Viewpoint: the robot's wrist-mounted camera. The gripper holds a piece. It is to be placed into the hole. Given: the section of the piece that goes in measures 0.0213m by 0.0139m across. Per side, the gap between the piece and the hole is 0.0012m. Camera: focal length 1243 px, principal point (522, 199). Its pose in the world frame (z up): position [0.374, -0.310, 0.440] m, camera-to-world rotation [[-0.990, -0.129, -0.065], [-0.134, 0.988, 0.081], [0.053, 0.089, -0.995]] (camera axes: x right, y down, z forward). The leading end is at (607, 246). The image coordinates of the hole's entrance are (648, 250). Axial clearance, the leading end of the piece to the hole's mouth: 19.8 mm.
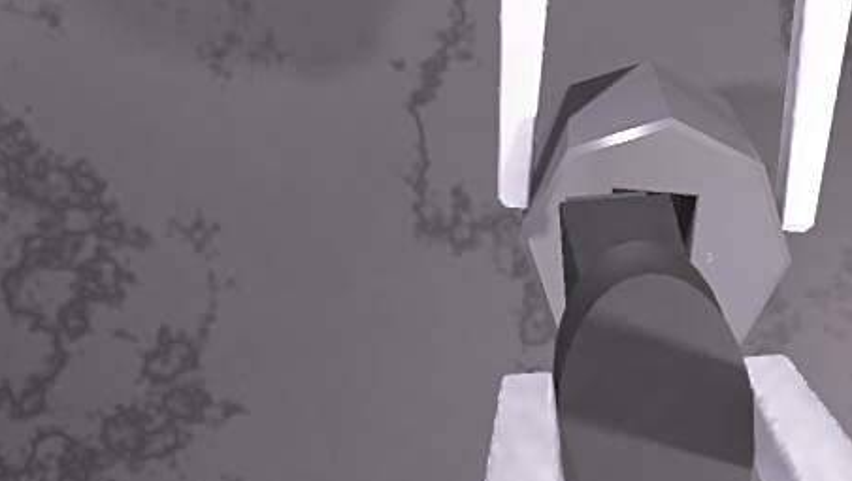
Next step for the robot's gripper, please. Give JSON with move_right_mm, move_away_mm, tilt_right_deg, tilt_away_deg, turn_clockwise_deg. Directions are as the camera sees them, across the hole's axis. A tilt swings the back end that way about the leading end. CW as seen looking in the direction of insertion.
{"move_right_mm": 7.4, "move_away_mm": 8.7, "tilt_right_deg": -3, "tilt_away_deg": 1, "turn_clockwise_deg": 9}
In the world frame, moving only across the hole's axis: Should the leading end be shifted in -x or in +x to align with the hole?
-x
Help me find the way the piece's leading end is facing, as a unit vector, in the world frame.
[-0.02, -0.18, -0.98]
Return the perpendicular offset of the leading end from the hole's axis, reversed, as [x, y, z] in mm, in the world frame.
[-9.7, 6.1, -0.7]
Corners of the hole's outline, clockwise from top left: (612, 189), (697, 196), (683, 310), (600, 303)
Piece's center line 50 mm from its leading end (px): (635, 353)
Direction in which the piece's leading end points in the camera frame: [-0.01, -0.26, 0.97]
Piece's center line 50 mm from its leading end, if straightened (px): (617, 360)
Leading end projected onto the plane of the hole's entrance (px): (604, 213)
